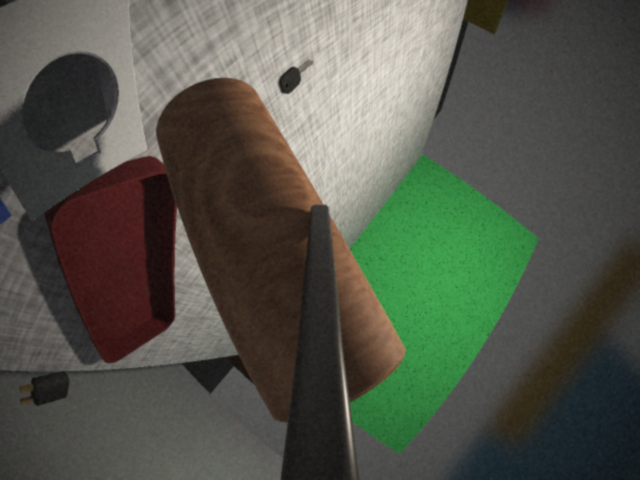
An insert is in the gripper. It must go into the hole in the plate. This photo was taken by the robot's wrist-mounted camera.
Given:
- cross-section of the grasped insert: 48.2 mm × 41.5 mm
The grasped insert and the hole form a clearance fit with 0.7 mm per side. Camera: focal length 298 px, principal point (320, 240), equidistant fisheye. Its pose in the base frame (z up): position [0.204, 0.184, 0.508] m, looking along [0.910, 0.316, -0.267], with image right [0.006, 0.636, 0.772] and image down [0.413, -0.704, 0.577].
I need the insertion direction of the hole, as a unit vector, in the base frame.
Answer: [0.00, 0.00, -1.00]
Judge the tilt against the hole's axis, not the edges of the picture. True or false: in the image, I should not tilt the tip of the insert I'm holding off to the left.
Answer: False
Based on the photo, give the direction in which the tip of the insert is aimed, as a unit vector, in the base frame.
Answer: [-0.14, 0.37, -0.92]
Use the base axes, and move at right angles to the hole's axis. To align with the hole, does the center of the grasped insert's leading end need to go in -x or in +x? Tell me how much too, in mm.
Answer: -x, 22 mm
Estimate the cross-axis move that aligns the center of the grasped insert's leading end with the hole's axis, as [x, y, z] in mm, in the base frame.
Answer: [-21.9, -36.5, 0.0]
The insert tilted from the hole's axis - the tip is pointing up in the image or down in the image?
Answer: up
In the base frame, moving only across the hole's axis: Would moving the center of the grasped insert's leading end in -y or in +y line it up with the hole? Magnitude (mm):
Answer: -y, 36 mm
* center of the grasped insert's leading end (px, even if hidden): (209, 120)
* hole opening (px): (71, 105)
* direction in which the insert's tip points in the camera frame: [-0.47, -0.85, 0.24]
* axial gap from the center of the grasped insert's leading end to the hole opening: 44 mm
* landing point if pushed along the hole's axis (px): (157, 89)
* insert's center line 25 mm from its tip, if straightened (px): (252, 148)
